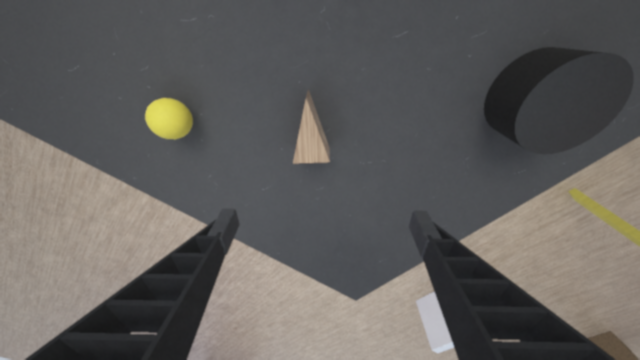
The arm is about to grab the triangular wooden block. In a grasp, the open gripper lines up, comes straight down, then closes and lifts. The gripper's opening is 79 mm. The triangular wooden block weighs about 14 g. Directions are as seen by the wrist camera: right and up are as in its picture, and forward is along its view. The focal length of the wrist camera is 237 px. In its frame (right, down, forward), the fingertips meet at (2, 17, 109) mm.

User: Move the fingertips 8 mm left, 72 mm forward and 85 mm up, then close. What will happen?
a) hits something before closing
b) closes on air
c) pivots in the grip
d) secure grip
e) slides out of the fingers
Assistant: d

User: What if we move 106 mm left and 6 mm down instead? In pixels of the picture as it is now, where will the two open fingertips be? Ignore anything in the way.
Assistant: (8, 230) and (178, 232)

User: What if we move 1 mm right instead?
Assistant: (239, 216) and (411, 218)
